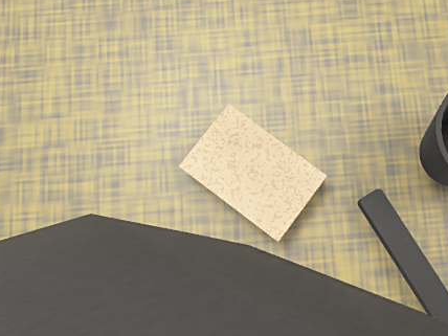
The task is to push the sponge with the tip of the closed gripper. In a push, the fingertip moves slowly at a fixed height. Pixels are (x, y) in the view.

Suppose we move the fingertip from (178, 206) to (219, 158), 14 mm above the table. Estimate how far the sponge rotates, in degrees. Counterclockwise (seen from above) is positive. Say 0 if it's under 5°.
-33
